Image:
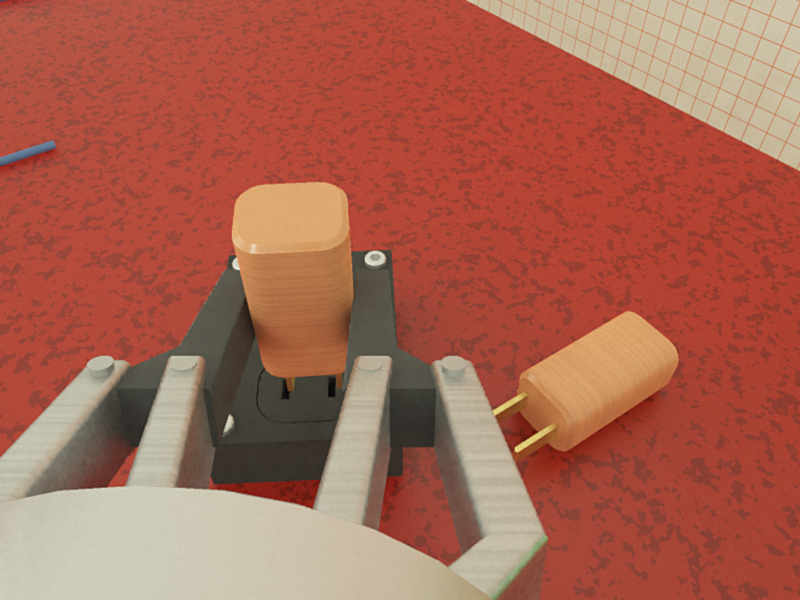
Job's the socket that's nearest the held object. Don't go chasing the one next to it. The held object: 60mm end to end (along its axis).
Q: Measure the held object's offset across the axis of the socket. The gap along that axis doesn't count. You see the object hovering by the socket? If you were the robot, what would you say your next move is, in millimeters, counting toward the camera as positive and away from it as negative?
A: -4.4 mm
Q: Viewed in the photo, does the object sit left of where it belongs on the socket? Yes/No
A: No
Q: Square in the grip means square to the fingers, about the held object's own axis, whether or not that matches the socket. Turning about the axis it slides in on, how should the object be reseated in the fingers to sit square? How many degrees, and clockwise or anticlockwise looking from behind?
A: 5 degrees clockwise
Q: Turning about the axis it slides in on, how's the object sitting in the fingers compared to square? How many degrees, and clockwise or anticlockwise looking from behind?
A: 5 degrees anticlockwise
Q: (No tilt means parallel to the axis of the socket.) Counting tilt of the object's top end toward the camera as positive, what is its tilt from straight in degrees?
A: 2°
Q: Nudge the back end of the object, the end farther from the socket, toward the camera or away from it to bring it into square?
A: Away from it
